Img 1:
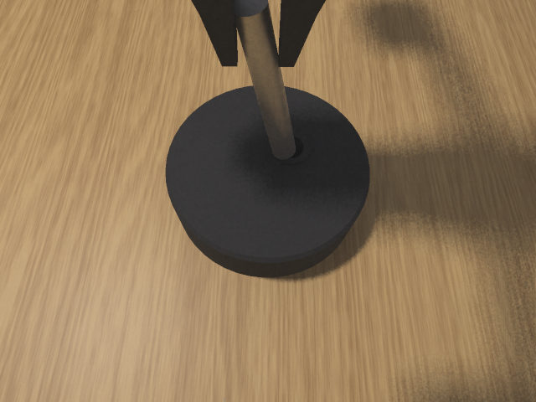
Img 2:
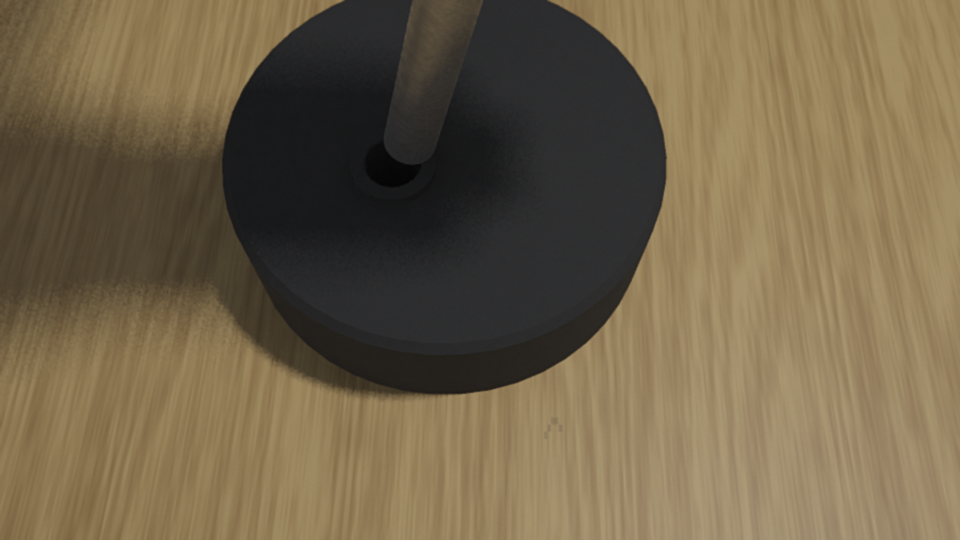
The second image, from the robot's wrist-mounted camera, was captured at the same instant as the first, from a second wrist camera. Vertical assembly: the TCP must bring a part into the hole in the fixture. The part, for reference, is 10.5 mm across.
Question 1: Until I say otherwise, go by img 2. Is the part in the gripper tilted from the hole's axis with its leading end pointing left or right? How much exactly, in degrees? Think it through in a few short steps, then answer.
Leading end at (409, 141)
30 mm back along its center line: (434, 49)
If it were straight, that would be at (399, 40)
The difference has a component of 33.9 px right
At about 5.92 px/mm, that's 33.9 / 5.92 = 5.7 mm
Its rear end leans asin(5.7 / 30) = 11° that way, so its leading end points left
Answer: left, 11°

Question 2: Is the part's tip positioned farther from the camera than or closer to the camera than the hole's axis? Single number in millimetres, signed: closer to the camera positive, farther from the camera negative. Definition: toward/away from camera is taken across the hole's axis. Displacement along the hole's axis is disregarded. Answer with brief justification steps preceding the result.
Img 2: leading end at (409, 141), hole at (392, 162)
Img 1: leading end at (284, 149), hole at (291, 146)
Let g be the gap along the axis, d the offset away from img 2's camera, and s the offset to the right in img 2
s ≈ 3.9 mm
In img 2 it looks 3.6 mm out along the axis: 0.55 g + 0.84 d - 0.02 s = 3.6
In img 1 it looks -1.7 mm out along the axis: 0.55 g - 0.8 d - 0.25 s = -1.7
Solving: g = 2.6 mm, d = 2.7 mm
Answer: -2.7

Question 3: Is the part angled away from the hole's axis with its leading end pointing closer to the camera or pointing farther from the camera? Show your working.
Leading end at (409, 141)
30 mm back along its center line: (434, 49)
If it were straight, that would be at (399, 40)
The difference has a component of 10.1 px closer to the camera
At about 4.67 px/mm, that's 10.1 / 4.67 = 2.2 mm
Its rear end leans asin(2.2 / 30) = 4° that way, so its leading end points farther from the camera
Answer: farther

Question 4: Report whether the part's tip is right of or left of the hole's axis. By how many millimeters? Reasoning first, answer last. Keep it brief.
Leading end at (409, 141), hole at (392, 162)
Gap along the axis ≈ 2.6 mm
Pushed straight in, it lands at (410, 148)
Its miss has a component of 19.3 px right
Scale that way ≈ 4.93 px/mm
Offset = 19.3 / 4.93 = 3.9 mm
Answer: right, 3.9 mm

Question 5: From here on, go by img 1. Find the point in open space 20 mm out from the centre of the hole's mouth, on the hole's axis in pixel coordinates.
(295, 119)

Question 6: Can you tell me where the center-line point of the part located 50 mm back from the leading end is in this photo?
(263, 62)

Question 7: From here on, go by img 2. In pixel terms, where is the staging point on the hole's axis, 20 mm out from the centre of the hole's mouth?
(384, 101)

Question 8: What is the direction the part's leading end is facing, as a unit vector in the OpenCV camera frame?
[-0.21, 0.38, 0.90]

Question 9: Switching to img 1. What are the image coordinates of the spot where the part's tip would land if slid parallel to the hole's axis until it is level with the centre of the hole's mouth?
(283, 152)
